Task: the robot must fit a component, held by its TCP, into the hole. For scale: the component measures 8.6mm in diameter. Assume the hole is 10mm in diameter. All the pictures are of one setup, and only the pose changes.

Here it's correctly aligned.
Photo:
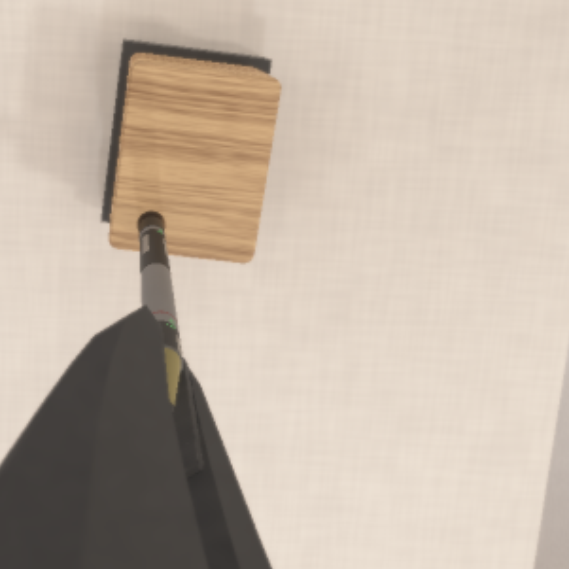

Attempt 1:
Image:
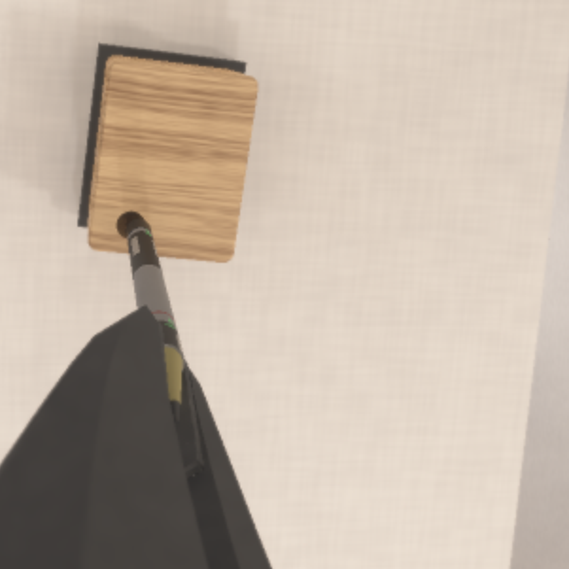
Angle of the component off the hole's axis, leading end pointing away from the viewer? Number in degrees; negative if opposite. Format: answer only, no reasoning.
-1
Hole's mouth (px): [130, 225]

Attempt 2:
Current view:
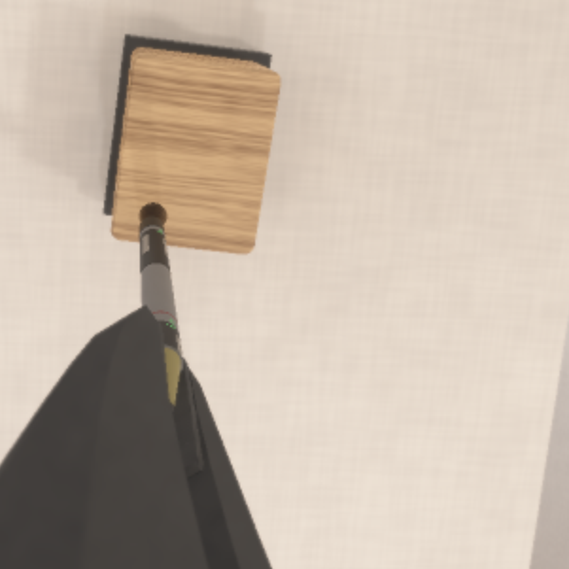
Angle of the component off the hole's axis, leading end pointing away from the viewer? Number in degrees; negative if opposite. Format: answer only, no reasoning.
0
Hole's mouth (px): [152, 216]
